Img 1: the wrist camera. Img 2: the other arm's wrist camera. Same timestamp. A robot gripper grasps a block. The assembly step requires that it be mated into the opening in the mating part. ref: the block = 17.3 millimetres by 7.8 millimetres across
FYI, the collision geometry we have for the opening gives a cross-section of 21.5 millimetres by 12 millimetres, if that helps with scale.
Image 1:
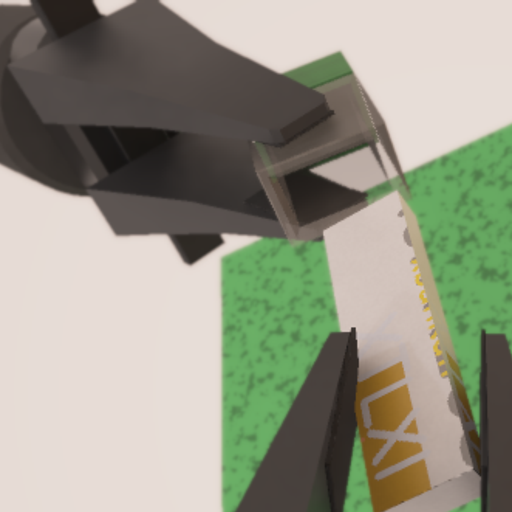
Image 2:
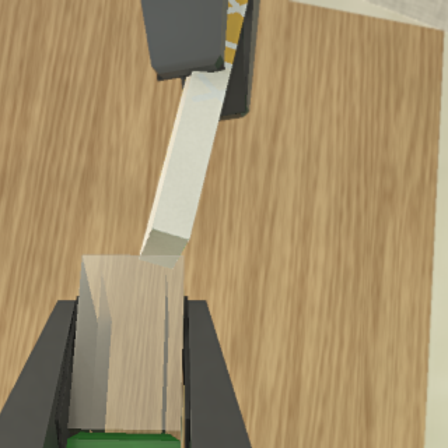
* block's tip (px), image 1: (369,223)
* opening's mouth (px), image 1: (337,186)
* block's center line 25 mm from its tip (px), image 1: (389,308)
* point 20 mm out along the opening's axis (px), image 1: (355,228)
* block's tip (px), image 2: (162,250)
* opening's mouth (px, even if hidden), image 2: (137,290)
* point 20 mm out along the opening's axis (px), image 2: (141,206)
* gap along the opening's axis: 11.4 mm
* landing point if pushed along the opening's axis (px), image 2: (161,298)
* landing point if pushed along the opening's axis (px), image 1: (358,200)
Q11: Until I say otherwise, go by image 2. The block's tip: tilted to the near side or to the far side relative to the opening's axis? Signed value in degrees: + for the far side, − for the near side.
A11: +8
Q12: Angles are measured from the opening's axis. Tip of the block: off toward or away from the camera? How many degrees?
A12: Away, 8°
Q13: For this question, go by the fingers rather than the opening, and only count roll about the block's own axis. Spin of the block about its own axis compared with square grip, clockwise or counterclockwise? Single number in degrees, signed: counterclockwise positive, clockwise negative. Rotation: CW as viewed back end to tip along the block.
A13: +26
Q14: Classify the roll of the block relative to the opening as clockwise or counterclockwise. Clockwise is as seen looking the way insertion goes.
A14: counterclockwise
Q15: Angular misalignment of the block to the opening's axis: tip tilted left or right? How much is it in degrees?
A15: left, 11°
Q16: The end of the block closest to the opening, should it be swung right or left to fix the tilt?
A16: It should be swung right.
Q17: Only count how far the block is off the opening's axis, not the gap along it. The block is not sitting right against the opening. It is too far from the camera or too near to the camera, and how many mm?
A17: Too far from the camera, by 2.8 mm.
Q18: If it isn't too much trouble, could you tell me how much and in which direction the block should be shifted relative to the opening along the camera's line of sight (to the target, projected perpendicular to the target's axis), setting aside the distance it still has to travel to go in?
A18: 2.8 mm toward the camera
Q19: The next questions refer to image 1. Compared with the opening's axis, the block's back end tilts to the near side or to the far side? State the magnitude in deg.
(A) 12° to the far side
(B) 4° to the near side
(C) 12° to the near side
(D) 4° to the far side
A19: A
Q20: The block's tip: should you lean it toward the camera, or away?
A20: away
